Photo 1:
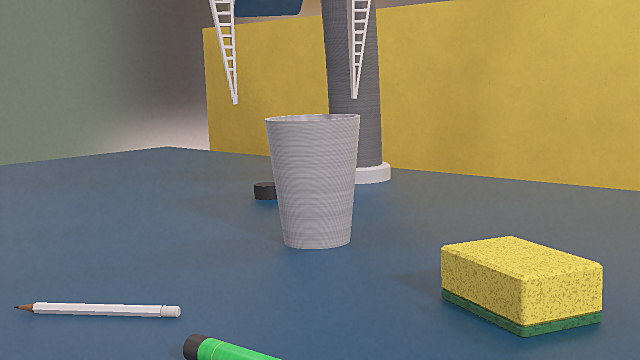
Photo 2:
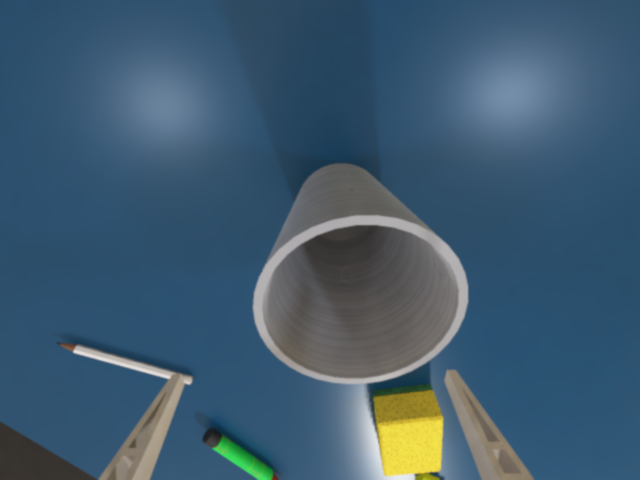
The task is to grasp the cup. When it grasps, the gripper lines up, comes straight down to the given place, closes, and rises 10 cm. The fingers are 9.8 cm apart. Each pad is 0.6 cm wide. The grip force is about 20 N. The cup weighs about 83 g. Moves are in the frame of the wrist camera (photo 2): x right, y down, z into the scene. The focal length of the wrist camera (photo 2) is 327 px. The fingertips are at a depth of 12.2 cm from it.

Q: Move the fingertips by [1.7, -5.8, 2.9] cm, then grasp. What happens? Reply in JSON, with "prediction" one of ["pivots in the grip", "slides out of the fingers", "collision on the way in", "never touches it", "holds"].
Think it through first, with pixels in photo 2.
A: Open fingertips: [246, 225] and [458, 224]
Their height above the table: 7.3 cm
Way in: clear.
The fingers overlap it by 3.7 cm from their tips.
Width at the pads: 7.6 cm
Once gripped, the pads press on it about 20° from head-on.
Weight: about 83 g
Center of mass: [347, 242], 2.1 cm horizontally from the middle of where it's gripped
The pads can hold that.
Answer: {"prediction": "holds"}

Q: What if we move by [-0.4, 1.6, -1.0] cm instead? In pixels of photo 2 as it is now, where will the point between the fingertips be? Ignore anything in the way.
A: [302, 434]

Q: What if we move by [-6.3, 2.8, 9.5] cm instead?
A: [222, 358]

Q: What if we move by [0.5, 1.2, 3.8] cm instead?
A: [326, 370]

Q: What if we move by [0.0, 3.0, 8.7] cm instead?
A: [317, 367]

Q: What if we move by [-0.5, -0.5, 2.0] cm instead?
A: [304, 347]

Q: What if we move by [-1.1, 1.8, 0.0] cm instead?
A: [284, 424]

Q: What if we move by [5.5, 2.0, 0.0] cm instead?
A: [461, 430]

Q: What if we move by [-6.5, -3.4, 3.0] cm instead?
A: [176, 275]
